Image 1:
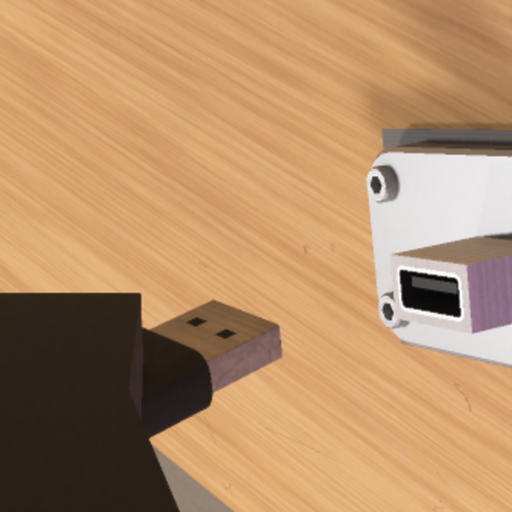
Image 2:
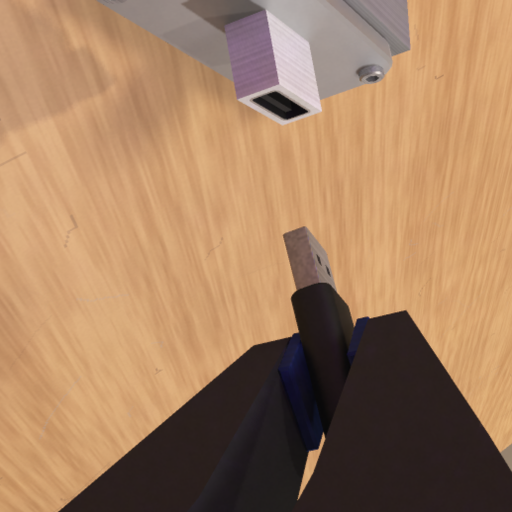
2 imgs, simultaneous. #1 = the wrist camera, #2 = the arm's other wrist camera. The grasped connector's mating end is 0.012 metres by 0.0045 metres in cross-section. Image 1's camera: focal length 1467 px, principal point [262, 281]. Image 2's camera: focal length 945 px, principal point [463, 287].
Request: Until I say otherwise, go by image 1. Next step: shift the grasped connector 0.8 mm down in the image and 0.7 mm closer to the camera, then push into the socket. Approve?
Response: No. Swing the grasped connector's rear end 11 deg up in the image and 8 deg farther from the camera, pivoting on its leading end. Roll it 12 deg counterclockwise, as seen from its rear end. Then make that move, and guide it straight in.
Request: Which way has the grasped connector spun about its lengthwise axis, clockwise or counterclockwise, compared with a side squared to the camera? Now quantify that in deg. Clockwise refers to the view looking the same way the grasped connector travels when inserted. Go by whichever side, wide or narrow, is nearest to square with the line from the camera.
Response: clockwise, 32 deg
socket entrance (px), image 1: [429, 292]
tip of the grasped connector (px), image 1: [248, 327]
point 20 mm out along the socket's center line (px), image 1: [299, 322]
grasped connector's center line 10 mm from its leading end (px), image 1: [185, 358]
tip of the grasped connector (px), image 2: [304, 242]
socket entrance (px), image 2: [281, 105]
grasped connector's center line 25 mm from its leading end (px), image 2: [337, 366]
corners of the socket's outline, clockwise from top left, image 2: [250, 99], [275, 90], [309, 111], [285, 119]
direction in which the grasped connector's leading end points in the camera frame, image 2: [-0.29, -0.87, 0.40]
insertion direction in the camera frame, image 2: [-0.20, -0.96, 0.20]
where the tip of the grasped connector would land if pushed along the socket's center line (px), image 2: [280, 108]
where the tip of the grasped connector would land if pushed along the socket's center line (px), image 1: [425, 287]
